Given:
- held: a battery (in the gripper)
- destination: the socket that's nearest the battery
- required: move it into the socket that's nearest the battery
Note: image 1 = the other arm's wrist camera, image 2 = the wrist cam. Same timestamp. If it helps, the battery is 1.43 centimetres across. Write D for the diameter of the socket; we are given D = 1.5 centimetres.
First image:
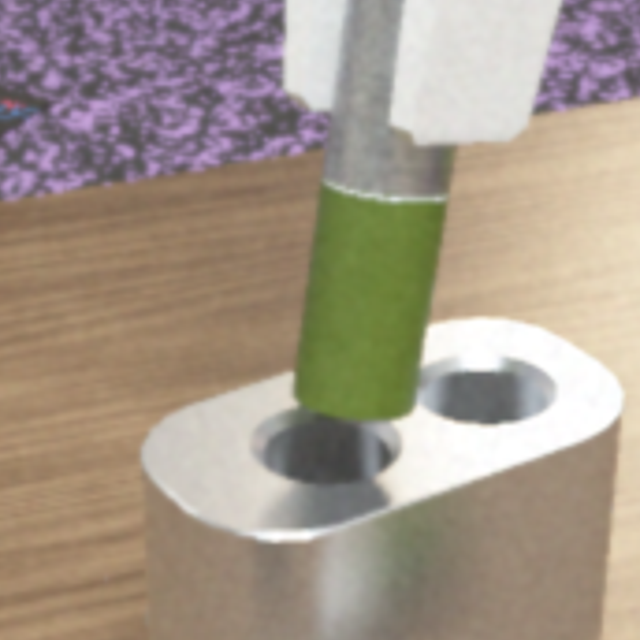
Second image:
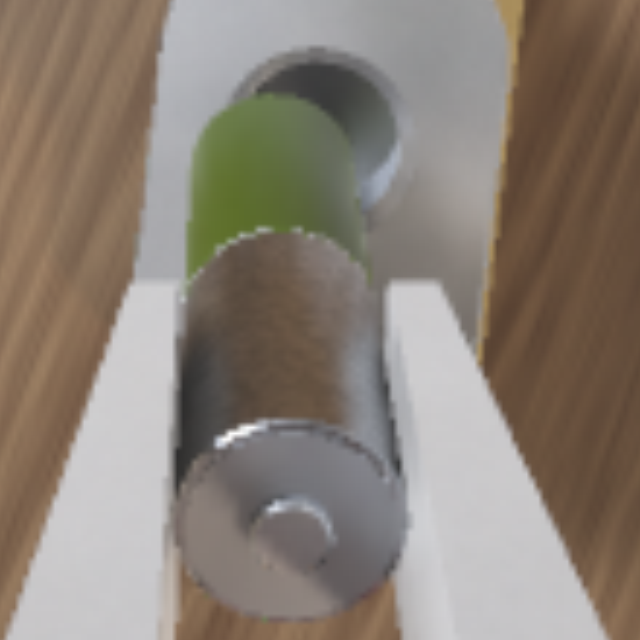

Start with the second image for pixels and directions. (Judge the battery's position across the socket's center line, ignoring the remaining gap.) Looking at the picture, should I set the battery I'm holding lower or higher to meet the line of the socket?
higher

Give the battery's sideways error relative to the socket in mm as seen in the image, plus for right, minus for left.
-3.6 mm

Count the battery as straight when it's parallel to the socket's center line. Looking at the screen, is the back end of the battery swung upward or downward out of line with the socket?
downward

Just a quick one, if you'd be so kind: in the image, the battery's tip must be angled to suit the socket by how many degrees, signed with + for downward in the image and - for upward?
+15°
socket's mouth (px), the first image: (326, 443)
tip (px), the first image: (352, 404)
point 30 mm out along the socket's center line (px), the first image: (329, 209)
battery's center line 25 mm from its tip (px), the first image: (384, 189)
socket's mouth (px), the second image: (317, 146)
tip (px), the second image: (272, 168)
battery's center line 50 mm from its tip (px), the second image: (291, 527)
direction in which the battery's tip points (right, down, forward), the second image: [0.00, -0.26, 0.96]
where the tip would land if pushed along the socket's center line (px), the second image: (277, 155)
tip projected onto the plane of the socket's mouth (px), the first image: (351, 453)

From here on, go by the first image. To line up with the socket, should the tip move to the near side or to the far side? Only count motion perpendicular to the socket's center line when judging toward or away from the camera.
far side

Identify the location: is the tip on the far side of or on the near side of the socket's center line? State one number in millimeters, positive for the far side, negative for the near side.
-2.1

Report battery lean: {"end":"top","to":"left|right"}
{"end":"top","to":"right"}

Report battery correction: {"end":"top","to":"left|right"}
{"end":"top","to":"left"}
